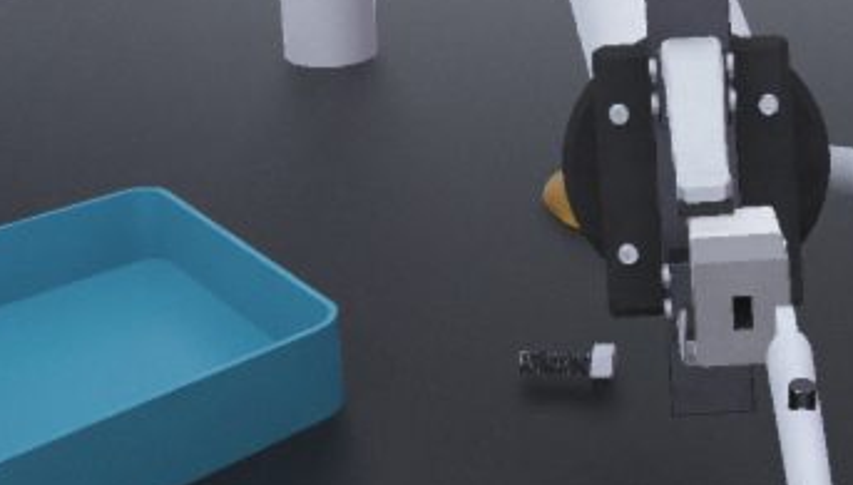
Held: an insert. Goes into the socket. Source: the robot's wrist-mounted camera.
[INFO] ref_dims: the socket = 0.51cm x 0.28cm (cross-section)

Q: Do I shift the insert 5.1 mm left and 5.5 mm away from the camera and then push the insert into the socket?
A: Not yet. Swing the insert's rear end 2.2 degrees right and 6.1 degrees toward the camera, pivoting on its tip. Twist it 4.6 degrees counterclockwise, as seen from its rear end. Then make that move, and push it straight in.
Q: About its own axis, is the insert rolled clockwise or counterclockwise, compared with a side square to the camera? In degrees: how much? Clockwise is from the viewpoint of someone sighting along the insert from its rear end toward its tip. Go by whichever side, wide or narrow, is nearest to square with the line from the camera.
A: Clockwise, 10.6 degrees
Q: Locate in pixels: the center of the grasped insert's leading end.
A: (783, 320)
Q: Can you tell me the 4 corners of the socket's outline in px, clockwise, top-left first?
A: (732, 296), (751, 295), (753, 329), (734, 330)
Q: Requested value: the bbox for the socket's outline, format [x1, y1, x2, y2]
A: [732, 295, 753, 330]
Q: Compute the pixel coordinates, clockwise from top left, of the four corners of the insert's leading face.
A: (776, 307), (790, 307), (789, 333), (775, 333)
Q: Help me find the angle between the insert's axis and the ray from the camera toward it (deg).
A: 28.8 degrees
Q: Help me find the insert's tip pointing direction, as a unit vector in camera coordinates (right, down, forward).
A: [0.01, -0.28, 0.96]
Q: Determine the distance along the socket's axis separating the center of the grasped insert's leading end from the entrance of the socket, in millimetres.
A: 18.6 mm
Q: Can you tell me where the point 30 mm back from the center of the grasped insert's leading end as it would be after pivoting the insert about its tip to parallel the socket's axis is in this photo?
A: (812, 435)
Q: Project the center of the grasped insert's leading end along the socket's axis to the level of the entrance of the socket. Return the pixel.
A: (770, 269)
